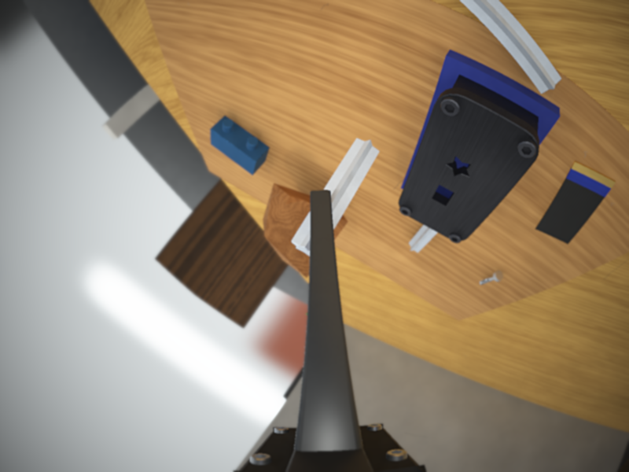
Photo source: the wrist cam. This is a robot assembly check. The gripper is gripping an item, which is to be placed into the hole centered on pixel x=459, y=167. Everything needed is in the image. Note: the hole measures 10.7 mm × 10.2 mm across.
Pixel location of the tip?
(367, 146)

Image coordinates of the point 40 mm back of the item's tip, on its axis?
(313, 234)

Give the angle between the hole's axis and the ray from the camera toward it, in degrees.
44°

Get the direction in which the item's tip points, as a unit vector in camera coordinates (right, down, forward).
[0.50, -0.83, 0.25]

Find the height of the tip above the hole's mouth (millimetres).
12 mm

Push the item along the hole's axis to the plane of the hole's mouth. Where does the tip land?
(380, 127)

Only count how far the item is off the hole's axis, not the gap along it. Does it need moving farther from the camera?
No.

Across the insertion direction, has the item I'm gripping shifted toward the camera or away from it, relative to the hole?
It has shifted away from the camera.

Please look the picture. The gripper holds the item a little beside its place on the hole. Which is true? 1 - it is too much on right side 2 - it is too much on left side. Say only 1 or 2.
2

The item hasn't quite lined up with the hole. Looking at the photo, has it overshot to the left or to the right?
It has overshot to the left.

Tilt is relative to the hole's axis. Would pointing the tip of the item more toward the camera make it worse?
Yes

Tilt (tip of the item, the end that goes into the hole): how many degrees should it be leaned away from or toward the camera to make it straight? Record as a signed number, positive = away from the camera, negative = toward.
7°

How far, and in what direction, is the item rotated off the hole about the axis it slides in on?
24 degrees counterclockwise

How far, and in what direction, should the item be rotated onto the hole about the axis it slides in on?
24 degrees clockwise
